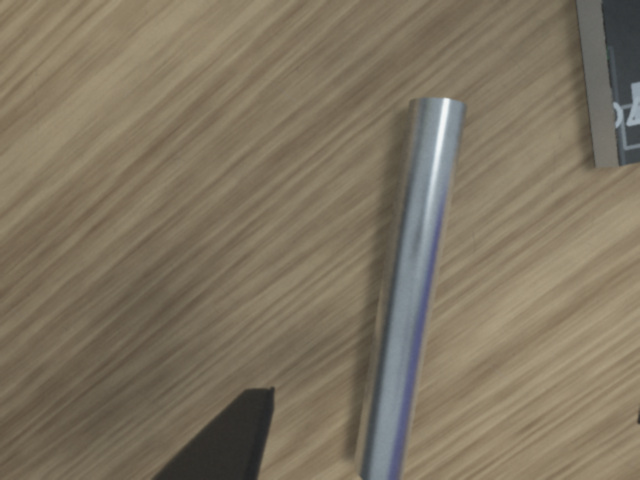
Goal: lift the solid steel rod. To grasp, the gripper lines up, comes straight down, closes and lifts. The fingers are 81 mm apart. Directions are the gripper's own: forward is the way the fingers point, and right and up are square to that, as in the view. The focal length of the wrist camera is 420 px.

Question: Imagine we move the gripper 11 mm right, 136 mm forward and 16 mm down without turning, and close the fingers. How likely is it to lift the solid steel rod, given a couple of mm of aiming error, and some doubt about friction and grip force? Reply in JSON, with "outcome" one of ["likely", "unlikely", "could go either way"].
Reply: {"outcome": "likely"}

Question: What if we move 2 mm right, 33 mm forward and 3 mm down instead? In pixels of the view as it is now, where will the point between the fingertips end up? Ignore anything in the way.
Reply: (428, 355)

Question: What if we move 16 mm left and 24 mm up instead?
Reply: (390, 296)

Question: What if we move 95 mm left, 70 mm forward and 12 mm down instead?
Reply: (159, 329)

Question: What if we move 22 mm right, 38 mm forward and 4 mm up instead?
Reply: (491, 329)

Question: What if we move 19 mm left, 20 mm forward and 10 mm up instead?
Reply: (364, 327)

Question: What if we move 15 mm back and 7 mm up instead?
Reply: (481, 410)

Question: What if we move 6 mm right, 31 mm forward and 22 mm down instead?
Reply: (439, 420)
